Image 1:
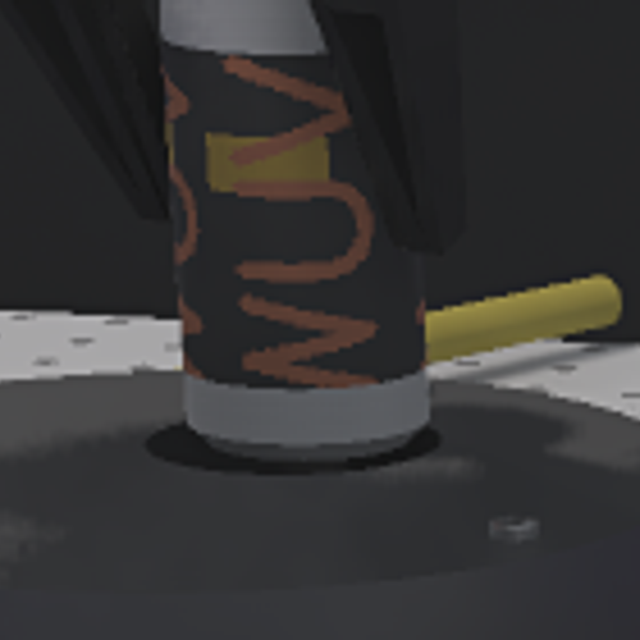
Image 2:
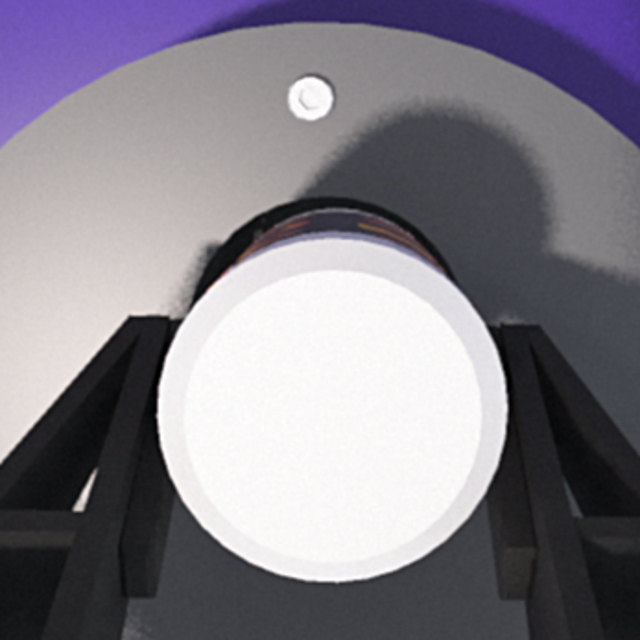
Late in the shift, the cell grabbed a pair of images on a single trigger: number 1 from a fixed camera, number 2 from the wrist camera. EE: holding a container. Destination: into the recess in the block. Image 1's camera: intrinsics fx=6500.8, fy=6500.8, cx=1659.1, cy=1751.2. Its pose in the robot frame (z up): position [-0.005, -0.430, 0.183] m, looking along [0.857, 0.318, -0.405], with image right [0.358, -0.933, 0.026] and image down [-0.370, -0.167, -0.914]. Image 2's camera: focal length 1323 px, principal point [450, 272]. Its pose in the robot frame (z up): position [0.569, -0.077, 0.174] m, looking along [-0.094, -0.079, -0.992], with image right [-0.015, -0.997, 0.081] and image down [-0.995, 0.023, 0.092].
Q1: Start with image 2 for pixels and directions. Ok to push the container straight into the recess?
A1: Yes. It's lined up and straight, so slide it straight in.
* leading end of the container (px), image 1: [309, 438]
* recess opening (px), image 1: [293, 441]
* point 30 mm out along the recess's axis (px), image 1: [275, 136]
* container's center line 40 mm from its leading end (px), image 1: [285, 29]
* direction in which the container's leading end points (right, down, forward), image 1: [-0.03, 0.91, 0.40]
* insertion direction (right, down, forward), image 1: [-0.03, 0.91, 0.41]
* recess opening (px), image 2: [328, 336]
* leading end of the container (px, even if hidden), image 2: [337, 322]
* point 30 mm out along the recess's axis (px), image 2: [324, 387]
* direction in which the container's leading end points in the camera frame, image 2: [-0.08, -0.09, 0.99]
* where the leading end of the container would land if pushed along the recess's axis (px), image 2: [337, 322]
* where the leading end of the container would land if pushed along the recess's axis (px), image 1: [309, 439]
